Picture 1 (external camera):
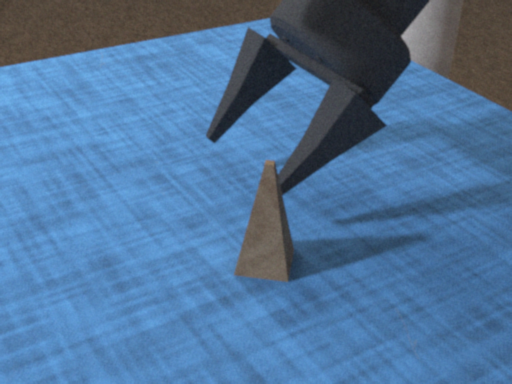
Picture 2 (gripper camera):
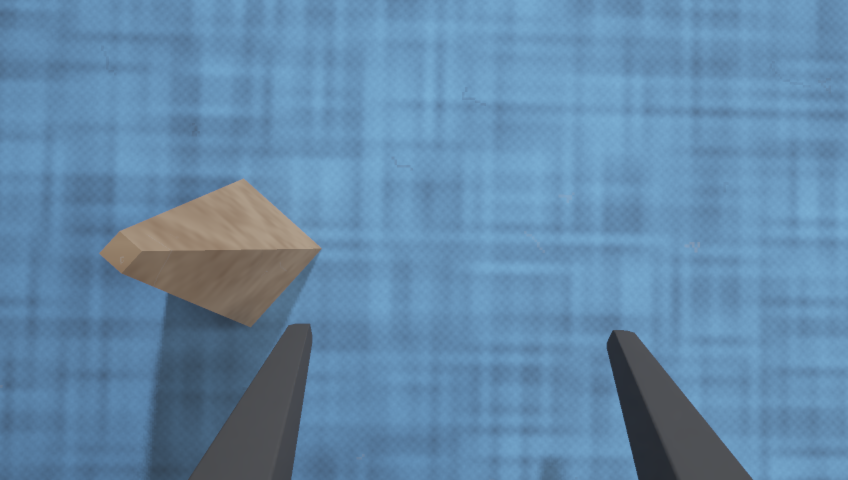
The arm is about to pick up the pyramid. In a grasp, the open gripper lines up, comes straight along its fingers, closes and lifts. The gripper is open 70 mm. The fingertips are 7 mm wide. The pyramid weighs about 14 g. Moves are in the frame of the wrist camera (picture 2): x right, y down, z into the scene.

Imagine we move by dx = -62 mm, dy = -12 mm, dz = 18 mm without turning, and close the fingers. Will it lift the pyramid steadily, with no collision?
No.

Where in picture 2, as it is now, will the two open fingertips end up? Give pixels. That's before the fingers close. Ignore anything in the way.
(94, 275) and (356, 281)

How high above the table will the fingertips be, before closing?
7 mm

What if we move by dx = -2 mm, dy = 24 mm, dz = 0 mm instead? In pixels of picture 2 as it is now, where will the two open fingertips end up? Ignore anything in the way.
(304, 432) and (602, 437)

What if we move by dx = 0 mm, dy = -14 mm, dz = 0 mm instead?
(311, 270) and (609, 277)

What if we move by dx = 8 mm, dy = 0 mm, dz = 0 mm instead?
(347, 331) and (644, 337)

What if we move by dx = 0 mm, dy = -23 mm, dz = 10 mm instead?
(320, 233) and (595, 240)

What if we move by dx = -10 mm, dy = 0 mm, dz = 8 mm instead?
(279, 325) and (560, 331)
